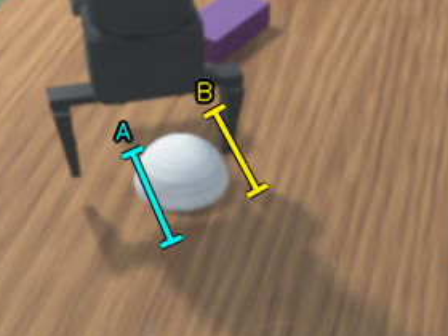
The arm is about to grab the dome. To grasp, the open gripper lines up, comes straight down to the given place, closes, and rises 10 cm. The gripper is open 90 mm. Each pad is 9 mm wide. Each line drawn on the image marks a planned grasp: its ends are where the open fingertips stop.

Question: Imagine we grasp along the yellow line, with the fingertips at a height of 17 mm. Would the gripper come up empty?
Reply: Yes.
